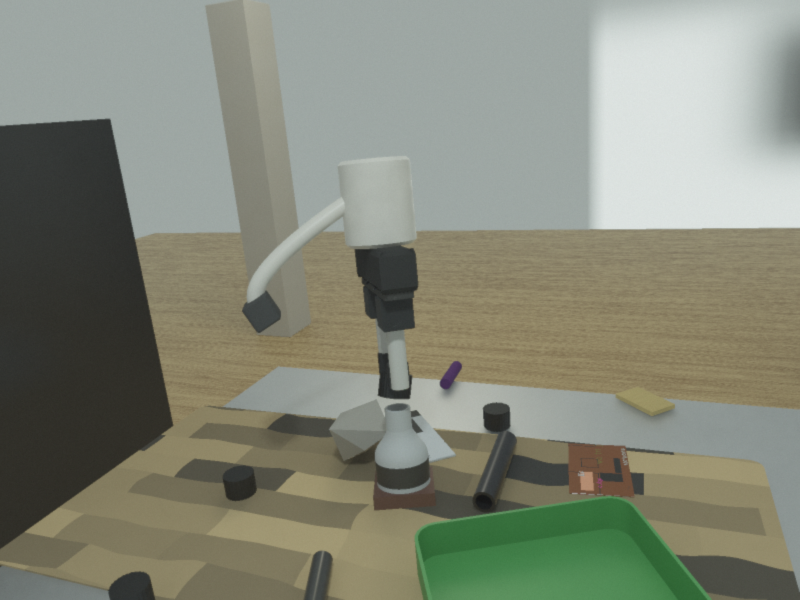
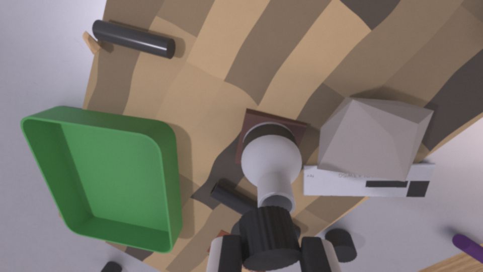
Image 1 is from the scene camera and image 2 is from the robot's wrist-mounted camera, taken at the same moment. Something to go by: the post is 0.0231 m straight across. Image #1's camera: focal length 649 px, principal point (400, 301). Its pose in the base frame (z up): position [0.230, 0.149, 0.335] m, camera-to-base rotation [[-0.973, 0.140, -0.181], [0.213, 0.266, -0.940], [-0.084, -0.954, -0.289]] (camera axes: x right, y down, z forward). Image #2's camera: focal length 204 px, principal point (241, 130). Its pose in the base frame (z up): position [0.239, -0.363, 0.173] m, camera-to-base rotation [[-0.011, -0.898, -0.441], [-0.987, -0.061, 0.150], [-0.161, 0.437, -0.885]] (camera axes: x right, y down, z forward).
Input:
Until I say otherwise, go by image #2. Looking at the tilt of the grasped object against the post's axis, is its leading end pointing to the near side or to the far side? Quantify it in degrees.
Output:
near side, 13.3 deg
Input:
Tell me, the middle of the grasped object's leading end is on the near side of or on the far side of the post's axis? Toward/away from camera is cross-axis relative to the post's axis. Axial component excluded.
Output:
near side
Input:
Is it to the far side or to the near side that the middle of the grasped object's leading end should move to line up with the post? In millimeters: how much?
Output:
far side, 4.4 mm
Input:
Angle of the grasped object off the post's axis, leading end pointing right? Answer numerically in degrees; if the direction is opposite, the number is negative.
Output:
-7.1
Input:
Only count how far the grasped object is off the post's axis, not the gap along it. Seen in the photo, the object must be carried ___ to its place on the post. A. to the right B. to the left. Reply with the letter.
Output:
A
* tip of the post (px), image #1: (397, 407)
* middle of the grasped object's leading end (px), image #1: (394, 396)
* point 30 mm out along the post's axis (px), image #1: (394, 374)
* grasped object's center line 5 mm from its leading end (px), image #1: (394, 391)
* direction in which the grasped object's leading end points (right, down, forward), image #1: [-0.09, 1.00, -0.01]
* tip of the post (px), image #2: (276, 206)
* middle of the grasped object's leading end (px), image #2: (264, 219)
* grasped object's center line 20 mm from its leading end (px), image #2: (272, 260)
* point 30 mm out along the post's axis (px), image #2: (283, 255)
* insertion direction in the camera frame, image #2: [0.05, -0.46, 0.89]
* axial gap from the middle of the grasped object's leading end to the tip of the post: 12.7 mm
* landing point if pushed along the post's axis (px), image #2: (263, 201)
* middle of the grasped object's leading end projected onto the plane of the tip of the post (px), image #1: (395, 410)
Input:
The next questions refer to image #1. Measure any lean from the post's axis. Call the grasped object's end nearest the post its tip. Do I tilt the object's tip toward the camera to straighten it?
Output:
No.
